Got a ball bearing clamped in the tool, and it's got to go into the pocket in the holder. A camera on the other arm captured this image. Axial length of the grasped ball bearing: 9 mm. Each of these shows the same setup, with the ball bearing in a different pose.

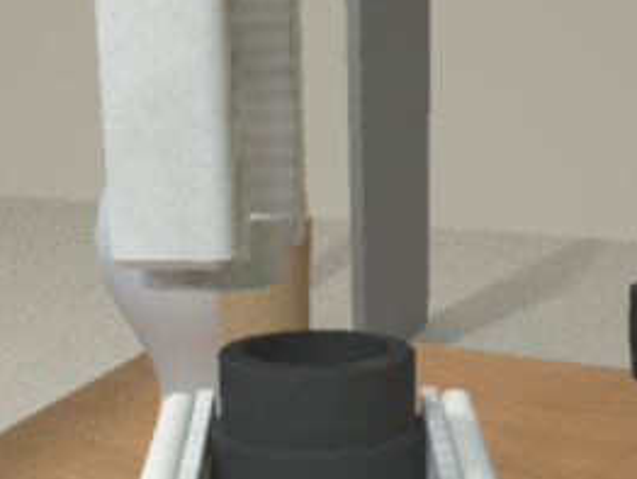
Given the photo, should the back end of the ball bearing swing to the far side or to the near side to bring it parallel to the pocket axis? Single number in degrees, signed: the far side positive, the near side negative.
0
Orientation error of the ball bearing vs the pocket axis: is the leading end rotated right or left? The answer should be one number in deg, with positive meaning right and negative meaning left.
1
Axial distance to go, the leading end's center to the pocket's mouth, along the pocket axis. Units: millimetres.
8.6 mm

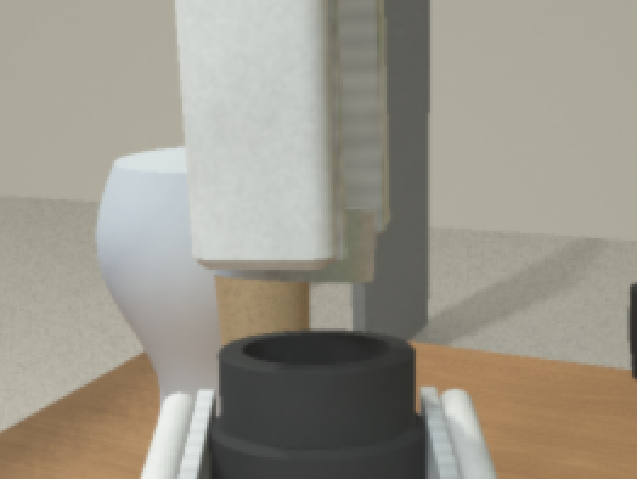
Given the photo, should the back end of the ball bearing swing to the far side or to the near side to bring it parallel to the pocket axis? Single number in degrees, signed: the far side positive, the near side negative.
-4
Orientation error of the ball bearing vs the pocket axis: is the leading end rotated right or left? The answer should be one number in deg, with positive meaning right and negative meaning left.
-3
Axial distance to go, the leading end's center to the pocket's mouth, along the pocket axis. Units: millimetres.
10.7 mm

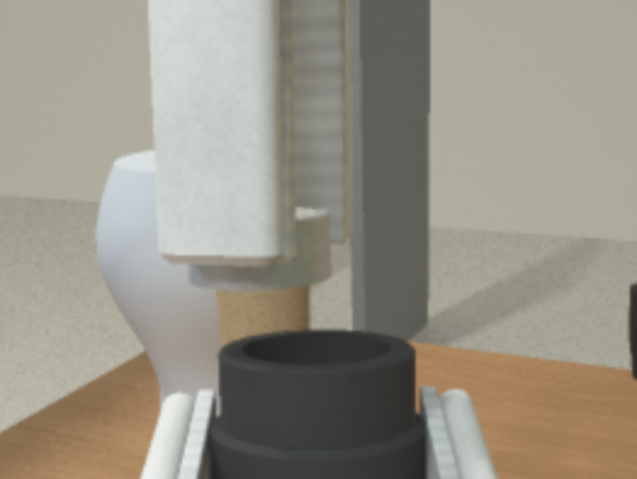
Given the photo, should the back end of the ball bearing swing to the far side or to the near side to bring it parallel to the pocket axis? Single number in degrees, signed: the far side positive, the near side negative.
3
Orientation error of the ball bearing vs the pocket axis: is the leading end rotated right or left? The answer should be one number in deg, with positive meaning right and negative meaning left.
1
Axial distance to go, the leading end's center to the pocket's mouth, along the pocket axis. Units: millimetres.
9.0 mm

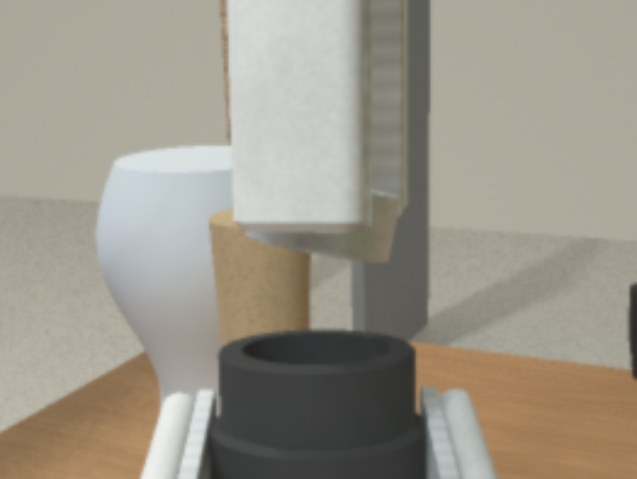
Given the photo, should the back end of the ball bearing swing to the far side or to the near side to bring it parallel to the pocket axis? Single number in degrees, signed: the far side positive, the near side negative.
0
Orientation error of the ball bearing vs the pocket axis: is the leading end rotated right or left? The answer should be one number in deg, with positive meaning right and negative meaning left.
-12
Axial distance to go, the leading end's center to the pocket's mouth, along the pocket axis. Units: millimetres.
13.0 mm

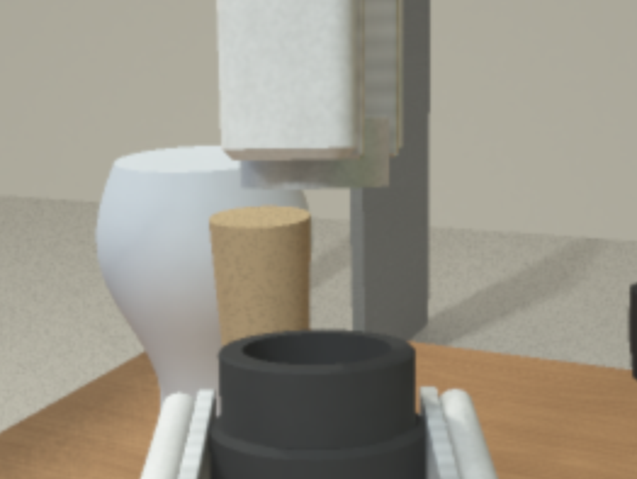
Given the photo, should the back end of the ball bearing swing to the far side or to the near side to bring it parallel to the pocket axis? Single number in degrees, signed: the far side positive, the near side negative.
0
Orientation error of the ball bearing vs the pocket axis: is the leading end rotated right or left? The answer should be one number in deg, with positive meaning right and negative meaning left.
0
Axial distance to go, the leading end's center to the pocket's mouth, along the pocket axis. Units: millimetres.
21.1 mm

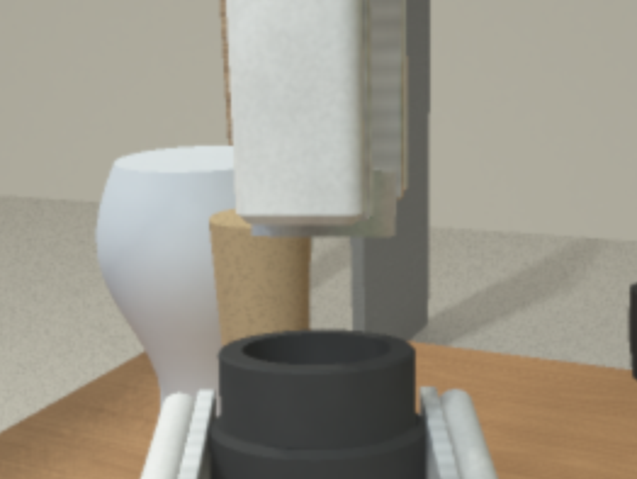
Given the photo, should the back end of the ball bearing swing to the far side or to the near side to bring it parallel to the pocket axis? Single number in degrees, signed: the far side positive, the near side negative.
-4
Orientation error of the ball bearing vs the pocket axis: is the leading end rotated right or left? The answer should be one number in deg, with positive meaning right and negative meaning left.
-1
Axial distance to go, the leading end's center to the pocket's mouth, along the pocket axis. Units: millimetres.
14.4 mm

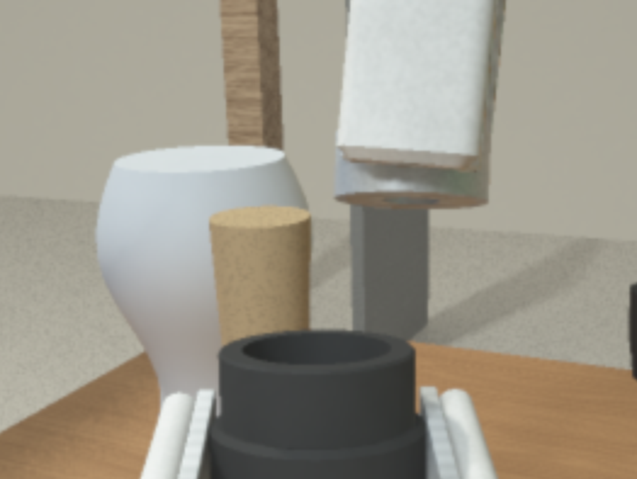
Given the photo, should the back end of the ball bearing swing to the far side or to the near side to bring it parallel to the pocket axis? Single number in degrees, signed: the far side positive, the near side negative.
-10
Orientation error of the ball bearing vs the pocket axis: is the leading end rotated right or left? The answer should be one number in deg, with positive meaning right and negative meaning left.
-2
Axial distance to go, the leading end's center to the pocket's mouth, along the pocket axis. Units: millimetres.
19.2 mm

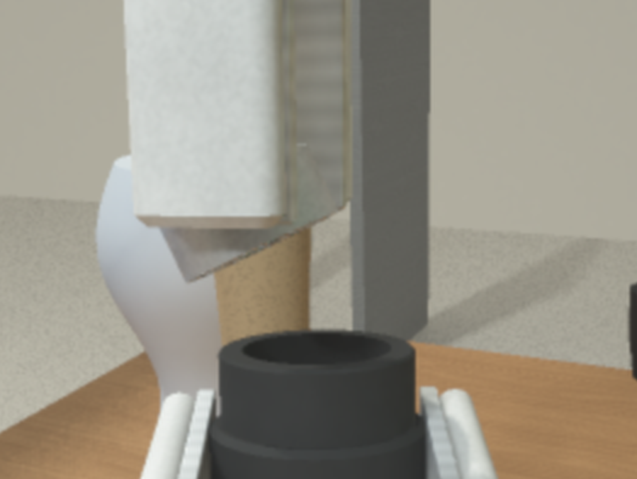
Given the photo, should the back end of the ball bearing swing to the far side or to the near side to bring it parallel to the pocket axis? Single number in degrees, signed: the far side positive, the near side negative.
-7
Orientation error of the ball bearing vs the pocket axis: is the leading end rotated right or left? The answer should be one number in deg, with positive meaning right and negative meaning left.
24
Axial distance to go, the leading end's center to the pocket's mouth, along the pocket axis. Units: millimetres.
14.7 mm
